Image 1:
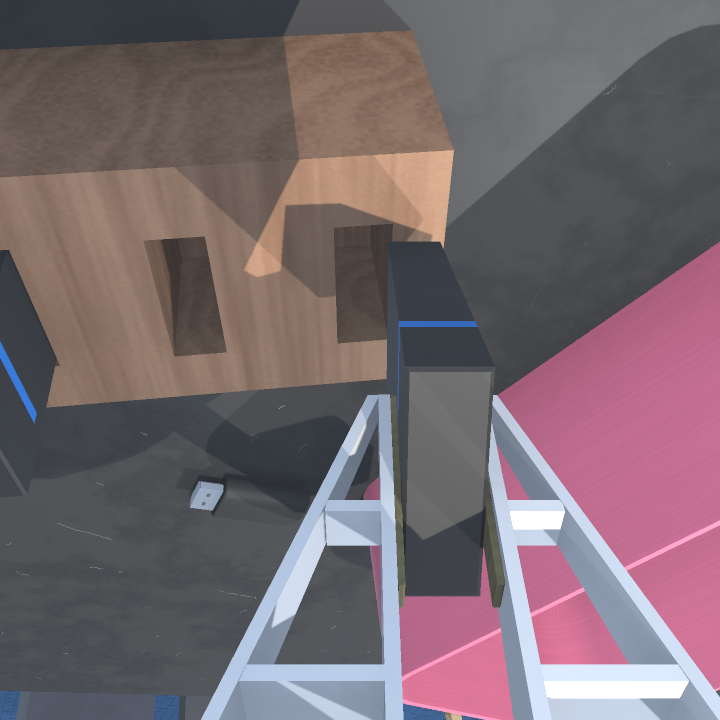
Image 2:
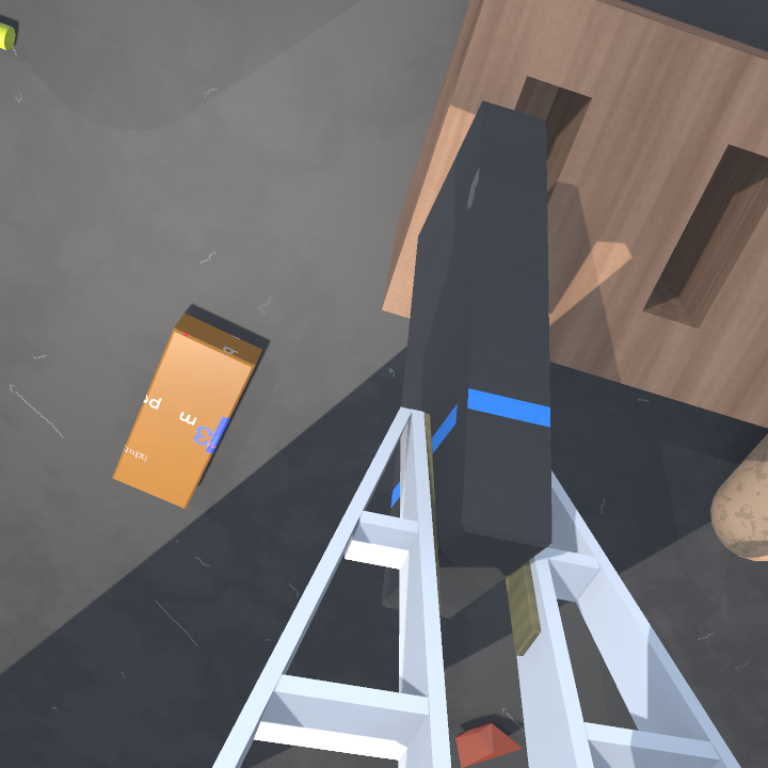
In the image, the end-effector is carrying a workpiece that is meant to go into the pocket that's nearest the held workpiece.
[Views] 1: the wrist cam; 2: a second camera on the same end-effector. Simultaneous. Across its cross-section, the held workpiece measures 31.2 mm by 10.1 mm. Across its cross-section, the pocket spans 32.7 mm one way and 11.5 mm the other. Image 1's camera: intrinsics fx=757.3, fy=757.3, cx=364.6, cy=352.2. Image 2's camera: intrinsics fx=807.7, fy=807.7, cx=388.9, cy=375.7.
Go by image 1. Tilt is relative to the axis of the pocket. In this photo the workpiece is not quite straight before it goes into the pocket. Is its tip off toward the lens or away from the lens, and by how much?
Away from the lens, 28°

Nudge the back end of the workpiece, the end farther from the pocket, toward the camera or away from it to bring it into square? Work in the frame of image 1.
Away from it

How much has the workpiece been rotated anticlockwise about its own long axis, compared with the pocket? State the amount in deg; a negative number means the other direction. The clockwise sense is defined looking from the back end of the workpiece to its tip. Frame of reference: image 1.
-1

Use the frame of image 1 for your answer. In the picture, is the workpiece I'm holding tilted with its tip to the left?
No
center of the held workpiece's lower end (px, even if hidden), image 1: (412, 317)
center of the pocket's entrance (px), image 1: (363, 288)
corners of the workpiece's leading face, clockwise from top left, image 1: (390, 243), (437, 243), (432, 386), (388, 386)
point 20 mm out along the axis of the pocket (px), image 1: (374, 358)
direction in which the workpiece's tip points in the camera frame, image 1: [0.00, -0.35, 0.94]
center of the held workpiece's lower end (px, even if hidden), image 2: (476, 181)
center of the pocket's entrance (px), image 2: (522, 179)
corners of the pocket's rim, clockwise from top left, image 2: (526, 75), (592, 97), (519, 272), (460, 253)
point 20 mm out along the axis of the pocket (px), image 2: (532, 216)
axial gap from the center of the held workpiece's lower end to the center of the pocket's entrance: 10 mm
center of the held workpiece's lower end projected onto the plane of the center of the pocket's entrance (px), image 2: (475, 164)
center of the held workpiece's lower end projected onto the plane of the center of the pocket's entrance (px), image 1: (404, 284)
